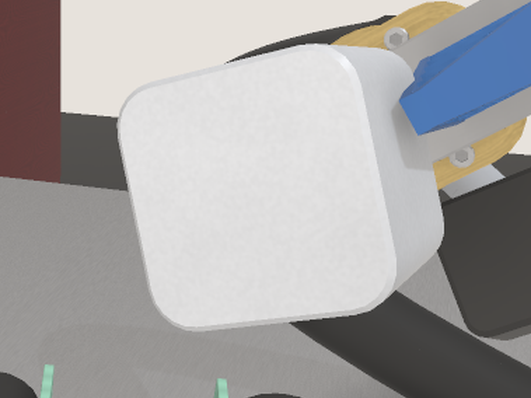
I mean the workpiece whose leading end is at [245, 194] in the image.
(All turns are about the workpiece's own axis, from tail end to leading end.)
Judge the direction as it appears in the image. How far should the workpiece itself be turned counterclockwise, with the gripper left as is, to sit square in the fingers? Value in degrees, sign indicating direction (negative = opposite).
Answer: +17
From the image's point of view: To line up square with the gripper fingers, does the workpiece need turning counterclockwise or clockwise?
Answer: counterclockwise
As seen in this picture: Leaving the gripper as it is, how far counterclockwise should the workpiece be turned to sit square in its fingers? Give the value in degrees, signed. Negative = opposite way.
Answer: +17
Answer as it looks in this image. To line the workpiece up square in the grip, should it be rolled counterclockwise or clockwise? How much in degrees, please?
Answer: 17 deg counterclockwise
